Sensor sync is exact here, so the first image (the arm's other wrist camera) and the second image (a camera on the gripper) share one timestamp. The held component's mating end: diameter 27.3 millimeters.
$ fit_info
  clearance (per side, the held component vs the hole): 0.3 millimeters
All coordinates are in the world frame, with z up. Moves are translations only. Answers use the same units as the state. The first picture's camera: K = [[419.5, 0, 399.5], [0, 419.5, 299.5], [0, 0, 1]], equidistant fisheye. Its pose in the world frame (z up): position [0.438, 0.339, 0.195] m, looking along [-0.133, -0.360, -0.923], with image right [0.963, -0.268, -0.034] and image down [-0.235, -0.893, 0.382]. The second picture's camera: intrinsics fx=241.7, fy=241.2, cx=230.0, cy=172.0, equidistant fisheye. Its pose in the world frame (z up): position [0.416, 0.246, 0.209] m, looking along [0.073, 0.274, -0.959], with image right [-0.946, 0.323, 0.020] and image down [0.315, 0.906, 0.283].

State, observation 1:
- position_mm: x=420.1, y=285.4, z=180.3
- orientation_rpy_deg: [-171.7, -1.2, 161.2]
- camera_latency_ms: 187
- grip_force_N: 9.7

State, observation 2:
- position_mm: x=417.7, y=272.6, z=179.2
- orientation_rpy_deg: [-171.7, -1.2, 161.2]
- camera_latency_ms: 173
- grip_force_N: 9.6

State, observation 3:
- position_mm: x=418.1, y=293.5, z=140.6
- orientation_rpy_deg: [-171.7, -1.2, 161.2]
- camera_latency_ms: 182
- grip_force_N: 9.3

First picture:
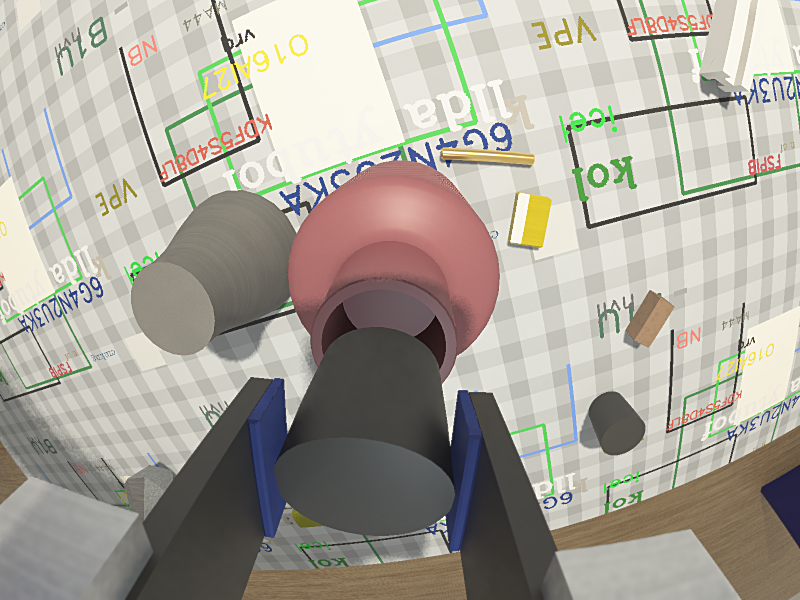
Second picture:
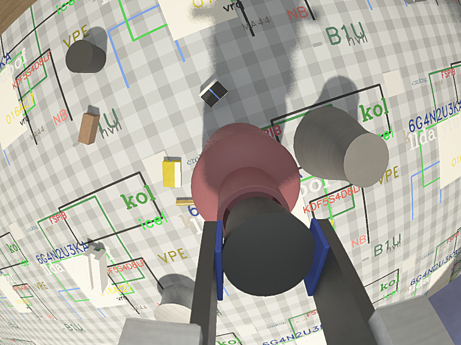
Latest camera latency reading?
182 ms
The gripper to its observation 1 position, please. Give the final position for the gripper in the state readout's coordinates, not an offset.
x=420.1, y=285.4, z=180.3
